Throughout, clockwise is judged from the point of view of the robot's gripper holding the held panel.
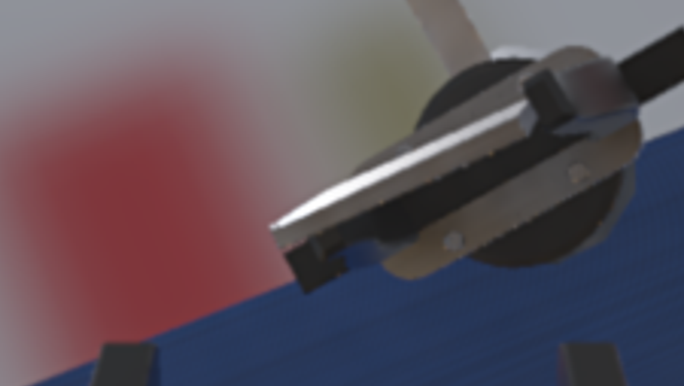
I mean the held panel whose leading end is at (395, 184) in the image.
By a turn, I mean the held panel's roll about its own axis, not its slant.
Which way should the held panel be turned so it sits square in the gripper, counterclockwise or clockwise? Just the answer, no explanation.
clockwise
